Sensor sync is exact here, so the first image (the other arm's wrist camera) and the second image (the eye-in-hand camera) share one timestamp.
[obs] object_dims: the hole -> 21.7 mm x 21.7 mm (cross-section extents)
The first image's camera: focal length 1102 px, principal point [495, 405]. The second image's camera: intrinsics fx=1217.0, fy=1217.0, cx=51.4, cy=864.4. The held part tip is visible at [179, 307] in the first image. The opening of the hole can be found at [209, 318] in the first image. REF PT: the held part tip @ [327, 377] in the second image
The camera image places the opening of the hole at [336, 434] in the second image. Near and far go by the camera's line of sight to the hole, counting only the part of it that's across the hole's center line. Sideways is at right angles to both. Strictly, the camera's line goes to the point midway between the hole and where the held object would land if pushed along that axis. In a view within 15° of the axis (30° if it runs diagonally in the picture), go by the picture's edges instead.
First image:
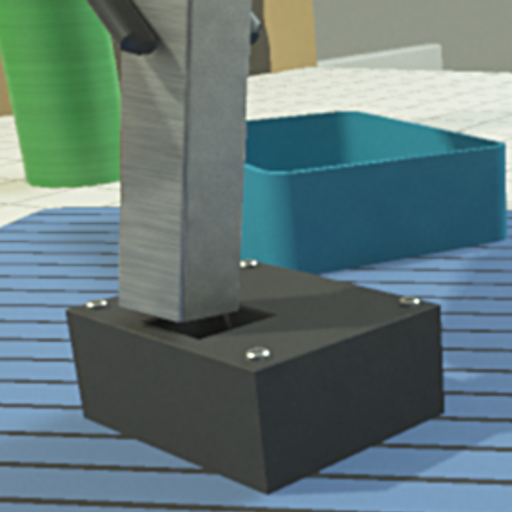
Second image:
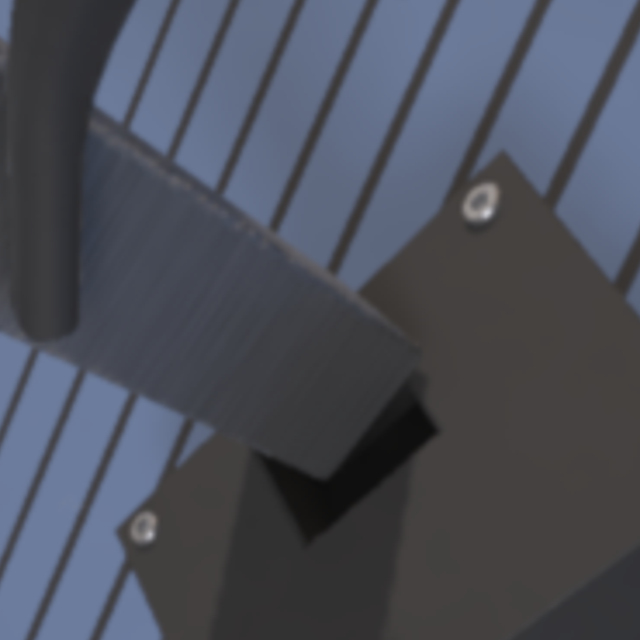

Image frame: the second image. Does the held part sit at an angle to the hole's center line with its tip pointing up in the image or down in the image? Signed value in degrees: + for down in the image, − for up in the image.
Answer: -5
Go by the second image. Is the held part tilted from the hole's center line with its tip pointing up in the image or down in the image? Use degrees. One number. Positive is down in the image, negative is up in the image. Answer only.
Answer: -5
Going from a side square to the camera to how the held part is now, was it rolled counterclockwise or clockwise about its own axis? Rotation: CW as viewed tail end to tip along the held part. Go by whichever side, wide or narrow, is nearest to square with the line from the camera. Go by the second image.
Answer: Clockwise
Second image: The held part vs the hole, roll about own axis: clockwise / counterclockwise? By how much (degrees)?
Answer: Counterclockwise, 11°
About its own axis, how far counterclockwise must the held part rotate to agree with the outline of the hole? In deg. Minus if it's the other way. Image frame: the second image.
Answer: -11
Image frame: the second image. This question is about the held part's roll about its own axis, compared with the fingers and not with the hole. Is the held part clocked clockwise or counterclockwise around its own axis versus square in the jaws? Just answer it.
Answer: Counterclockwise
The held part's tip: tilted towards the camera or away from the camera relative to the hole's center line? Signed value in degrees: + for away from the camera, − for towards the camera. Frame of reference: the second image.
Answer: 8
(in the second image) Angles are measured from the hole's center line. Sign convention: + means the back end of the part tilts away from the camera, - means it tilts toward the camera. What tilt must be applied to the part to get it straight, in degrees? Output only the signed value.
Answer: +8
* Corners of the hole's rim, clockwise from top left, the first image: [143, 321], [218, 299], [275, 315], [200, 339]
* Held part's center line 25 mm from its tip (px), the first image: [182, 200]
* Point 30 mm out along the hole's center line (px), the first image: [194, 192]
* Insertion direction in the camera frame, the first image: [0.02, 0.92, 0.38]
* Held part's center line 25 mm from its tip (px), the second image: [223, 317]
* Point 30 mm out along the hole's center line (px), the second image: [203, 335]
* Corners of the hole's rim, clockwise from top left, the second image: [247, 437], [366, 322], [437, 430], [305, 544]
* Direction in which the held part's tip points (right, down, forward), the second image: [0.67, -0.01, 0.74]
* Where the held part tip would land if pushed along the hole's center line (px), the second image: [340, 388]
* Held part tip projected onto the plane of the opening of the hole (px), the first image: [181, 321]
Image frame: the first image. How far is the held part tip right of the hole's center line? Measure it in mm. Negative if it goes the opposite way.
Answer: -6.5
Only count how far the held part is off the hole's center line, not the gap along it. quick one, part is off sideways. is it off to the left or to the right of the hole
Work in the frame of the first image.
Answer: to the left
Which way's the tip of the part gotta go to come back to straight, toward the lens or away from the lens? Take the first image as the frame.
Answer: Away
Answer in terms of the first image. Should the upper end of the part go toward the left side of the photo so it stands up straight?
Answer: Yes
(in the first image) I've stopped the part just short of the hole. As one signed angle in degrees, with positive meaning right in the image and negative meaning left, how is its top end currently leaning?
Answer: 8°
